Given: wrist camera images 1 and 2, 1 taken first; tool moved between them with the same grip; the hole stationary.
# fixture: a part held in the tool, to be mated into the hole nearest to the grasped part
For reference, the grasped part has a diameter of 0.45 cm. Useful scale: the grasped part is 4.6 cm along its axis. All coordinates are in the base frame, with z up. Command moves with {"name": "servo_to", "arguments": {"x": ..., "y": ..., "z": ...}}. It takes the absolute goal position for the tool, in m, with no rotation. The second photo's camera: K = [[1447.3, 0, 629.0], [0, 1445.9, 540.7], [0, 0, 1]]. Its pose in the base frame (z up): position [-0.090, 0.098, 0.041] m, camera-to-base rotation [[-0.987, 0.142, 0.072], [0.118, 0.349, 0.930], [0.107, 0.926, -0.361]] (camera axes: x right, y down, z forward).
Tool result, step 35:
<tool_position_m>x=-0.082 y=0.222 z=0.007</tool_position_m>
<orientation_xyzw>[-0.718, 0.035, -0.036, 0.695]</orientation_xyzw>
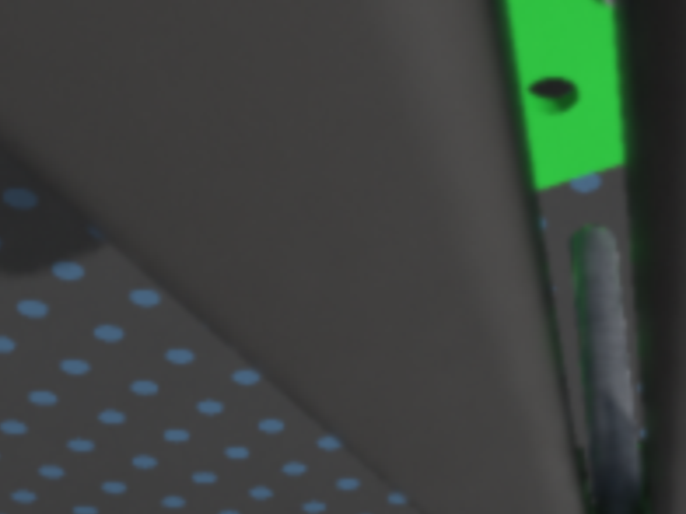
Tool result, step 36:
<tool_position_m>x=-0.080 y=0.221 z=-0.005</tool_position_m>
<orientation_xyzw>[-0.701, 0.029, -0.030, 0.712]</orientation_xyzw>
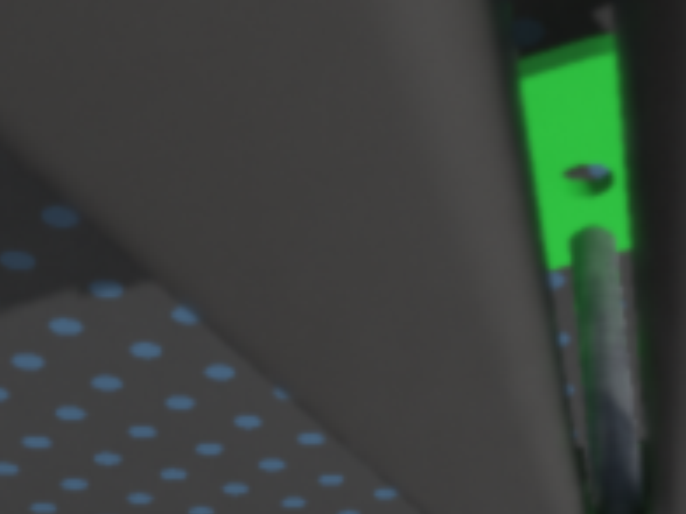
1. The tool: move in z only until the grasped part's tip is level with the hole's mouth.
{"name": "servo_to", "arguments": {"x": -0.080, "y": 0.221, "z": -0.011}}
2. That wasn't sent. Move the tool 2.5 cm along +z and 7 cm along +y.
{"name": "servo_to", "arguments": {"x": -0.080, "y": 0.291, "z": 0.020}}
